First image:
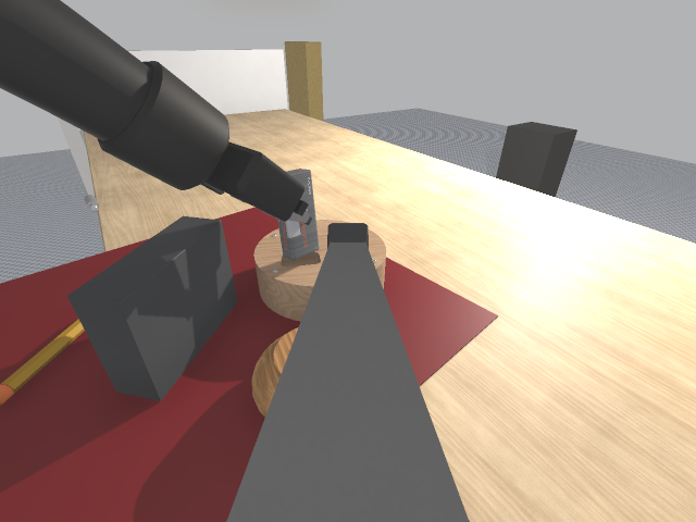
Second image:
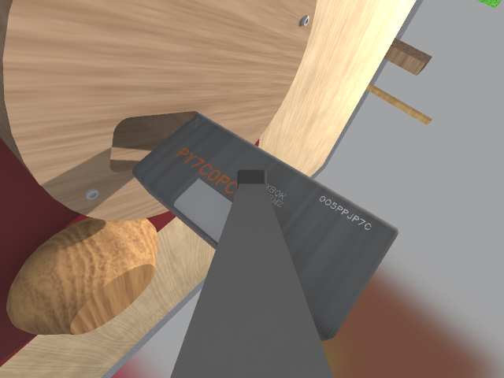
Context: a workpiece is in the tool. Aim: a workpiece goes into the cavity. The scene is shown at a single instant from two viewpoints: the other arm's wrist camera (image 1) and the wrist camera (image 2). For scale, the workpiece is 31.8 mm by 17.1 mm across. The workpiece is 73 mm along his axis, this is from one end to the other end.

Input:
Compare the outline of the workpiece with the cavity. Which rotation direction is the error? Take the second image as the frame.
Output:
Counterclockwise

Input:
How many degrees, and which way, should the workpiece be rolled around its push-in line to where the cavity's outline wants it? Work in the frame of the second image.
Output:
35° clockwise.

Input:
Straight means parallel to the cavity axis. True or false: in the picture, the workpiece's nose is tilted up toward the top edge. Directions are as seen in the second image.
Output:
False

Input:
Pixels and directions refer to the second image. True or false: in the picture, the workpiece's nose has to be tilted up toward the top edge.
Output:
True

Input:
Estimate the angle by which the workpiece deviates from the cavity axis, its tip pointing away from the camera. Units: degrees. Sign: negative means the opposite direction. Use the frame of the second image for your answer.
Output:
8

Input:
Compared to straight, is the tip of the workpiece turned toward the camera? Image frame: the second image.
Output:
No

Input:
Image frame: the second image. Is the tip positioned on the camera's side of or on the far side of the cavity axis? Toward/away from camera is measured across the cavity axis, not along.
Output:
far side

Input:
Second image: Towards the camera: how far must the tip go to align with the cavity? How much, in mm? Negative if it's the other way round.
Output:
2
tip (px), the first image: [301, 253]
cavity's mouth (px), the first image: [300, 259]
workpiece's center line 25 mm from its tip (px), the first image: [298, 227]
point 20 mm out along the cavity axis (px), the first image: [299, 240]
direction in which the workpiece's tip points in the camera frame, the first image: [0.07, 0.91, 0.41]
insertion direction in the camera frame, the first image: [0.00, 0.85, 0.53]
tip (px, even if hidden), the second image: [174, 153]
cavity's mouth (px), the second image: [159, 140]
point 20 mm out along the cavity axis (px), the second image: [196, 173]
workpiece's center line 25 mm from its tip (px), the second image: [224, 188]
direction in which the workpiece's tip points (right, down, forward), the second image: [-0.76, -0.51, 0.41]
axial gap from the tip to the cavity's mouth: 7 mm
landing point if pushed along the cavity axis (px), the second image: [161, 142]
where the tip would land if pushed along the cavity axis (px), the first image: [302, 259]

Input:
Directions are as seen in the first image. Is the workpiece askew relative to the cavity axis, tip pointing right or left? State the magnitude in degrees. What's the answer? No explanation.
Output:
3 deg right

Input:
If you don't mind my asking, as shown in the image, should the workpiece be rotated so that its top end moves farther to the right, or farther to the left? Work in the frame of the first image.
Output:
Its top end should move 3° farther to the right.

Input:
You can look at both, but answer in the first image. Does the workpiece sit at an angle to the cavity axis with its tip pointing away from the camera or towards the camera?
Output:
towards

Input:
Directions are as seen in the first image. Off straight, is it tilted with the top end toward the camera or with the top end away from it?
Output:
Top away
